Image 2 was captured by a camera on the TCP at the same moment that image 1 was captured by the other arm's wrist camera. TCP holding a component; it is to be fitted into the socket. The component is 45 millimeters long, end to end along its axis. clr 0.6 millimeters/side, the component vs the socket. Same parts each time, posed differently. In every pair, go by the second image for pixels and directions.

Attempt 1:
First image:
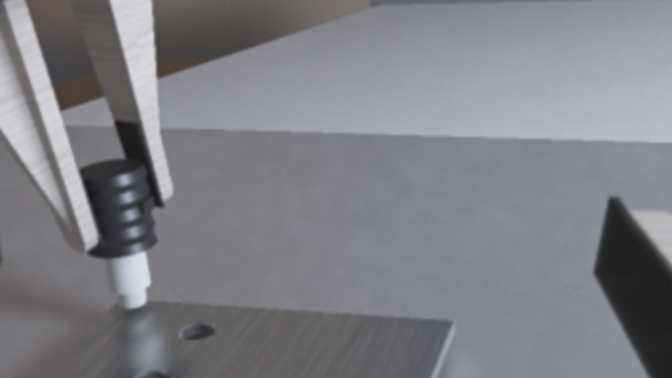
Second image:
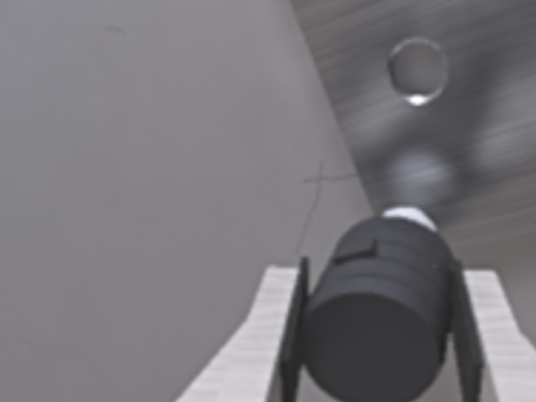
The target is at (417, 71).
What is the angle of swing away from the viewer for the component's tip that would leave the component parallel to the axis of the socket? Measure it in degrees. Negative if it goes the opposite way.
0
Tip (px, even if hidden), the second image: (408, 227)
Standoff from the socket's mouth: 2.2 mm

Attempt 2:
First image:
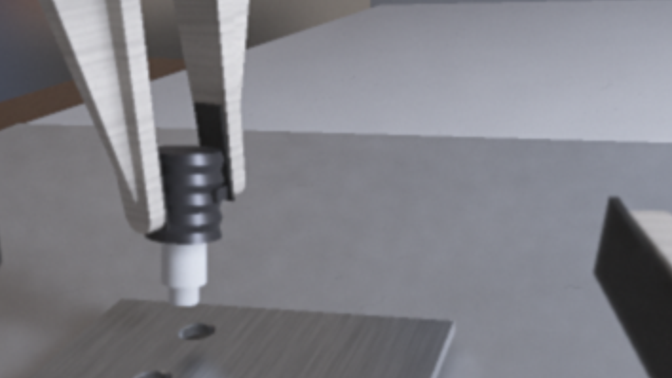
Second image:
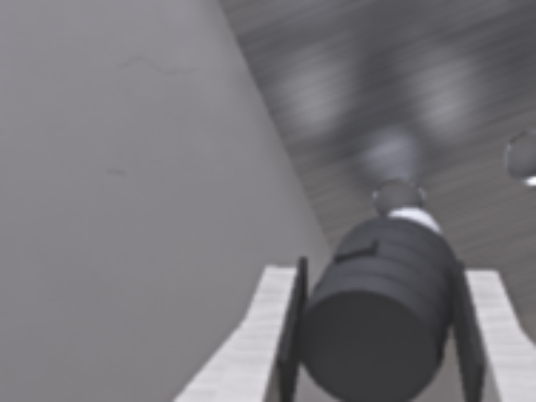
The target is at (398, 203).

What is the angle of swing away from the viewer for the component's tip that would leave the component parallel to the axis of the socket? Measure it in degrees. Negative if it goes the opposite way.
-2
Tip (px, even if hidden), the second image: (413, 229)
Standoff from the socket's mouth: 10.5 mm
